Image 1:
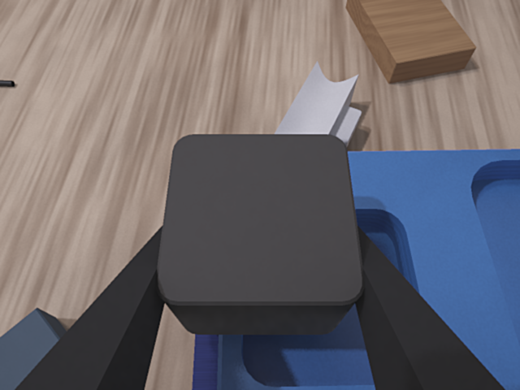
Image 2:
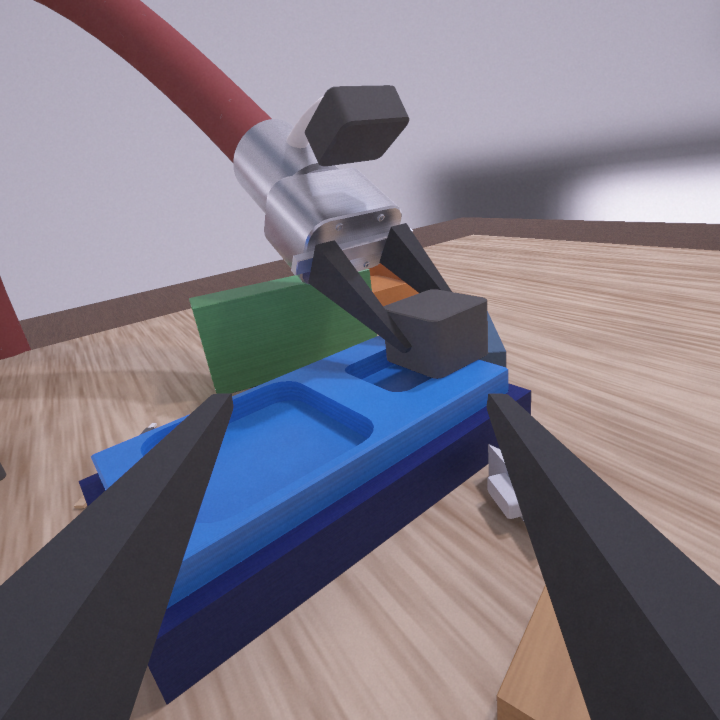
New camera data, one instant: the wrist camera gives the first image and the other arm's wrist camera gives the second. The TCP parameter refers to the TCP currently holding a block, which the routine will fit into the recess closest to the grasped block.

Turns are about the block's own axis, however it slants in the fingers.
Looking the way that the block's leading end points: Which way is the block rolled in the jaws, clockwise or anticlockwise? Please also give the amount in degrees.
0 degrees
